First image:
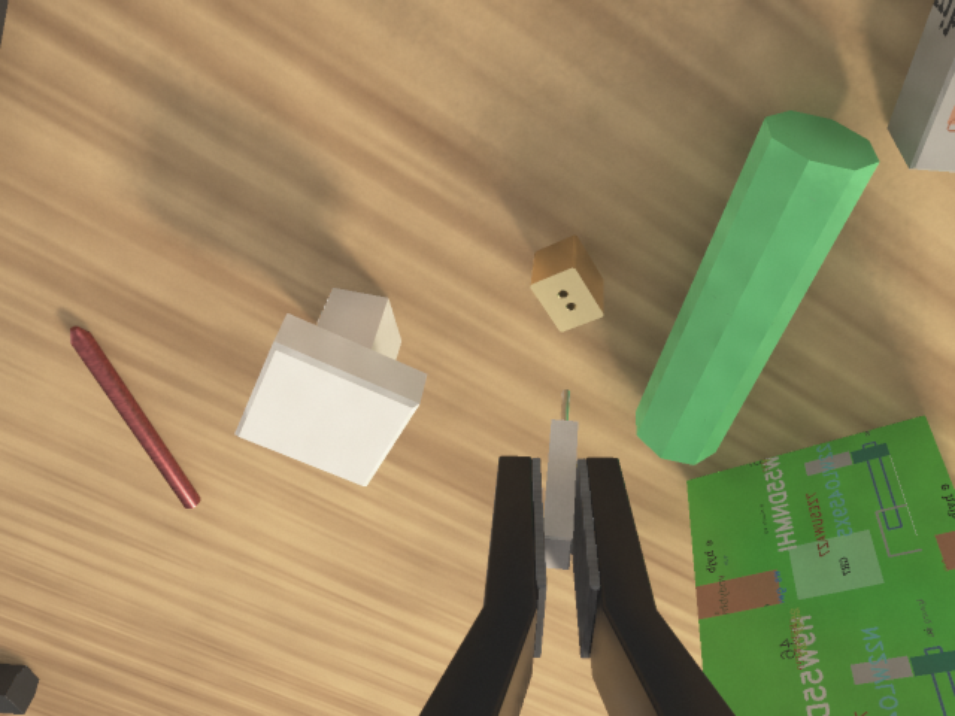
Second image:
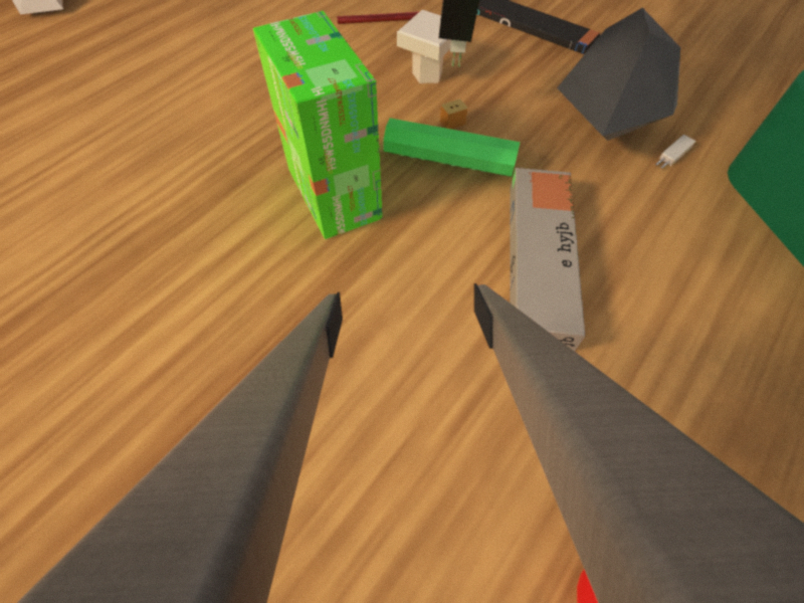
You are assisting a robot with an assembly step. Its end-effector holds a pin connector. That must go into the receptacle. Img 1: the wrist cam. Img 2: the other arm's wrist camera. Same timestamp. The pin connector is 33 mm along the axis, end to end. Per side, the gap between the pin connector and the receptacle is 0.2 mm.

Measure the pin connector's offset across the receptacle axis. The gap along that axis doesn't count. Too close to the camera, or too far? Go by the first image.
Too far.
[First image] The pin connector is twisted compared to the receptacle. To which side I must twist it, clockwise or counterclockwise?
Counterclockwise
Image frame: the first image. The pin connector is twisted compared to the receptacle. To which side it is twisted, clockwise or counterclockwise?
Clockwise
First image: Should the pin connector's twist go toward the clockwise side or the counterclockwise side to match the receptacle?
counterclockwise
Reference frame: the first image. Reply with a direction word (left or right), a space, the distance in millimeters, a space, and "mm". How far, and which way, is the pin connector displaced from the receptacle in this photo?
right 1 mm
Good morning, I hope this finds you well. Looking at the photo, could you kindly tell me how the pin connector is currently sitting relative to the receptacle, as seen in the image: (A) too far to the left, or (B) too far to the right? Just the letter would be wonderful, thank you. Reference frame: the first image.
B
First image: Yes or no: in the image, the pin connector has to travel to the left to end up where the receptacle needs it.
Yes
